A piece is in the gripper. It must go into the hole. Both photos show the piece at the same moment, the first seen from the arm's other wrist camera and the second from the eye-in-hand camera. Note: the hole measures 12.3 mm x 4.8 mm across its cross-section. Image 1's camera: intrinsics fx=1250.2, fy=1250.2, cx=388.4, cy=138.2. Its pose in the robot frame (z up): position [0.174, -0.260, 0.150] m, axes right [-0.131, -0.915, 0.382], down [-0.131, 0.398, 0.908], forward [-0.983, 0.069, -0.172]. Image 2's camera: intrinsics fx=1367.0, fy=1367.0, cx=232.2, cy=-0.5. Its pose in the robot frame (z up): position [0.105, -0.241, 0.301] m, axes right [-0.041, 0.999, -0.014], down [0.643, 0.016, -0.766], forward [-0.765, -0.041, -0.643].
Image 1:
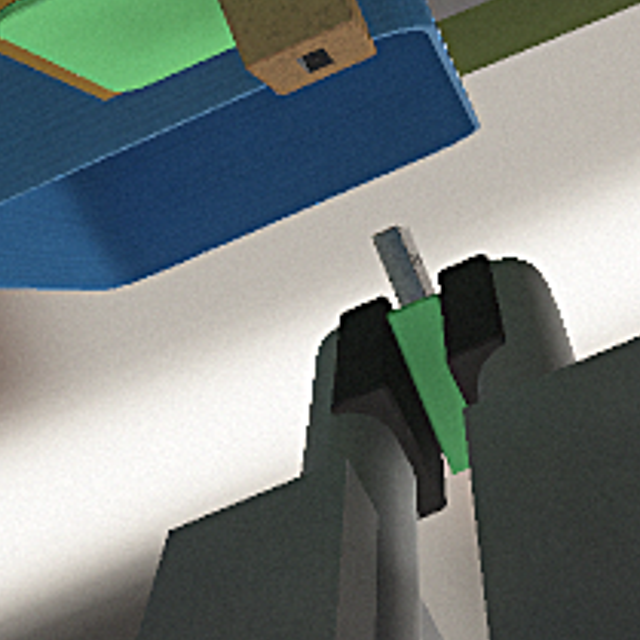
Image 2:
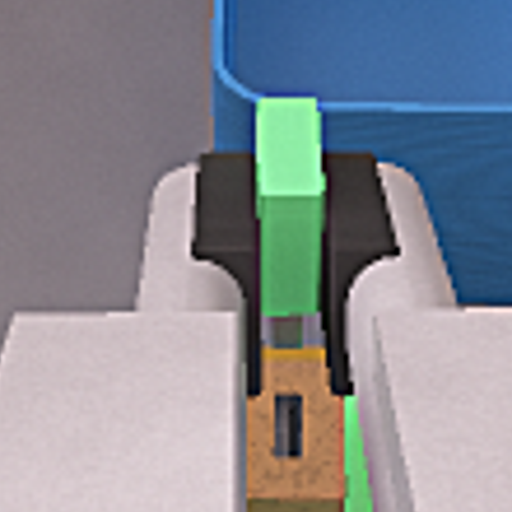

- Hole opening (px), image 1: [315, 61]
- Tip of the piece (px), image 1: [390, 231]
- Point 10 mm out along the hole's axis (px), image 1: [338, 116]
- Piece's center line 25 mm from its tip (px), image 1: [451, 379]
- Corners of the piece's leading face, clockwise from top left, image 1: [370, 236], [396, 224], [409, 228], [384, 238]
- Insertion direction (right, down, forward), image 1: [-0.38, -0.91, 0.17]
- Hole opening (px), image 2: [288, 425]
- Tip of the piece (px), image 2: [286, 316]
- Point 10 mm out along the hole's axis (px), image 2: [289, 391]
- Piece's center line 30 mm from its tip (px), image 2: [288, 182]
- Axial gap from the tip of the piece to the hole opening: 30.9 mm
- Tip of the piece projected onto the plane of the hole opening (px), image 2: [284, 430]
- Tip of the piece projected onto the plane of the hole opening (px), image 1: [318, 58]
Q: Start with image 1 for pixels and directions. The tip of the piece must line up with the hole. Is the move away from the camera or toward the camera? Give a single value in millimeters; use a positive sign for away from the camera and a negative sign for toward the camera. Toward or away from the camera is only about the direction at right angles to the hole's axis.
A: +1.0
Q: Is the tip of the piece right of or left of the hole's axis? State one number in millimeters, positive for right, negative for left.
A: +0.6
